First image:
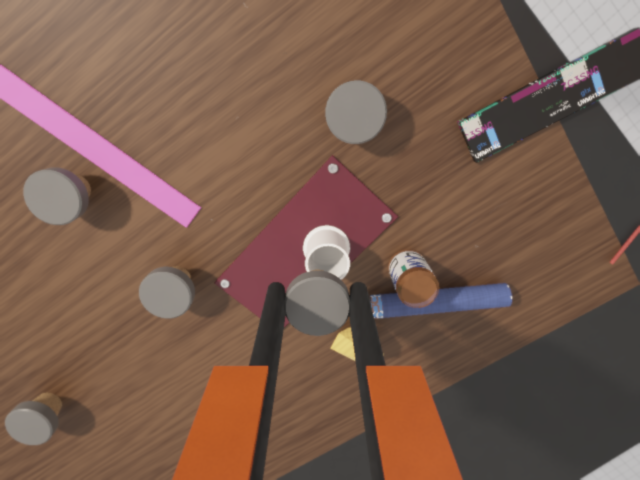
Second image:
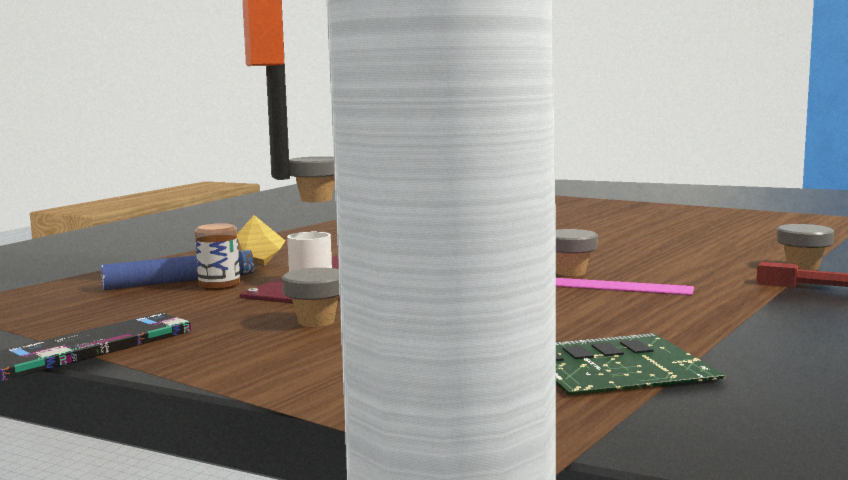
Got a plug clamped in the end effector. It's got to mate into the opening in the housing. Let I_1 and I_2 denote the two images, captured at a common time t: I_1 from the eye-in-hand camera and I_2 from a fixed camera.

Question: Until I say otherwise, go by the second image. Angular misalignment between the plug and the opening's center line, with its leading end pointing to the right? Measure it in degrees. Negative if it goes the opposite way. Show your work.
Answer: Leading end at (316, 200)
20 mm back along its center line: (315, 167)
If it were straight, that would be at (315, 167)
The difference has a component of 0.0 px to the left
At about 1.67 px/mm, that's 0.0 / 1.67 = 0.0 mm
Its tail end leans asin(0.0 / 20) = 0° that way
Final answer: 0
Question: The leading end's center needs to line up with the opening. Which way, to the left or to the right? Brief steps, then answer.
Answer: Leading end at (316, 200), opening at (309, 235)
Gap along the axis ≈ 20.9 mm
Pushed straight in, it lands at (317, 234)
Its miss has a component of 8.9 px to the right
Scale that way ≈ 1.65 px/mm
Offset = 8.9 / 1.65 = 5.4 mm
Final answer: left
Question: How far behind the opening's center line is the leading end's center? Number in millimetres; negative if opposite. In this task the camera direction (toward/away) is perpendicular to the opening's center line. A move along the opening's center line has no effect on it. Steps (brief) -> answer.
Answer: The second image: leading end at (316, 200), opening at (309, 235)
The first image: leading end at (317, 284), opening at (327, 264)
Let g be the gap along the axis, d the offset away from the second image's camera, and s the offset to the right in the second image
s ≈ 5.4 mm
In the second image it looks 21.3 mm out along the axis: 0.98 g + 0.18 d = 21.3
In the first image it looks 10.8 mm out along the axis: 0.41 g + 0.88 d - 0.23 s = 10.8
Solving: g = 21.0 mm, d = 3.9 mm
Final answer: 3.9
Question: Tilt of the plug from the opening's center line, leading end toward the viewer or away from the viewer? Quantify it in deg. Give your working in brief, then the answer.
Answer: If it were straight, the plug would be seen about 82° from end-on
It's seen about 82° from end-on
Its tail end leans 82 - 82 = 0°
Final answer: 0°
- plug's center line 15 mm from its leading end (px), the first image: (317, 298)
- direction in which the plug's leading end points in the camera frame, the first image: [0.00, -0.33, 0.94]
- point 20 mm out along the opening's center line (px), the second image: (307, 202)
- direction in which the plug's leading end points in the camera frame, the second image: [0.02, 0.98, 0.18]
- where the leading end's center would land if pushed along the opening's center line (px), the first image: (317, 268)
